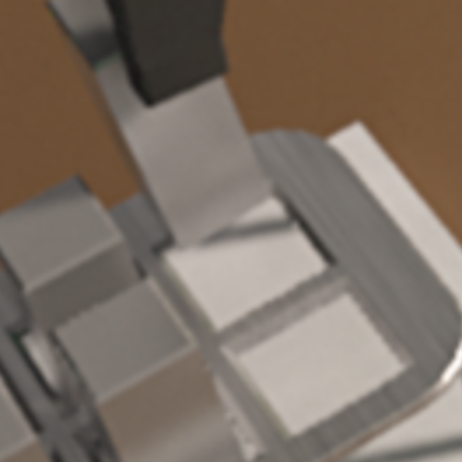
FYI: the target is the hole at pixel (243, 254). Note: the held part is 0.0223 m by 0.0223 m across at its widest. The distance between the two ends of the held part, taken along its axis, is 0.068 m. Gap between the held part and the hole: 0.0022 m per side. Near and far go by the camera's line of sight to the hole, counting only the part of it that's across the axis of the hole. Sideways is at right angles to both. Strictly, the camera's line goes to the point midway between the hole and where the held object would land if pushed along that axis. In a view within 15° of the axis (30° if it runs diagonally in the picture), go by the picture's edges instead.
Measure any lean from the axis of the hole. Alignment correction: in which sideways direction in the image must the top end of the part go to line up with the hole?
Right
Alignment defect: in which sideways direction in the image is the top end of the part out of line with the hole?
Left
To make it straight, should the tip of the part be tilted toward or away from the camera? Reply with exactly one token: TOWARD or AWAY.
TOWARD
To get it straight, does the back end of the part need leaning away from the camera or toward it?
Away from the camera
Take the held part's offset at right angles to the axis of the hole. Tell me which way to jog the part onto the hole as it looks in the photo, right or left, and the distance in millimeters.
Right, 2.9 millimeters
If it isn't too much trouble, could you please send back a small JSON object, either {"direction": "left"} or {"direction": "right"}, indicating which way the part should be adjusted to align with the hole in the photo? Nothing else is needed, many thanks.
{"direction": "right"}
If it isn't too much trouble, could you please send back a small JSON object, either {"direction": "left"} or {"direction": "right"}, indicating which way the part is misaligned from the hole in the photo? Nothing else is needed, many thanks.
{"direction": "left"}
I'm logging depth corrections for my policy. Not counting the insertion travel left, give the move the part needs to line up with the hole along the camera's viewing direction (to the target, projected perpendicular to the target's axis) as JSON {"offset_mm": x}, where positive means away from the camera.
{"offset_mm": -11.9}
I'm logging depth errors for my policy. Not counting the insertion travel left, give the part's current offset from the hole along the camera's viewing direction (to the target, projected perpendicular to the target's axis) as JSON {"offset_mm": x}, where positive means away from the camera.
{"offset_mm": 11.9}
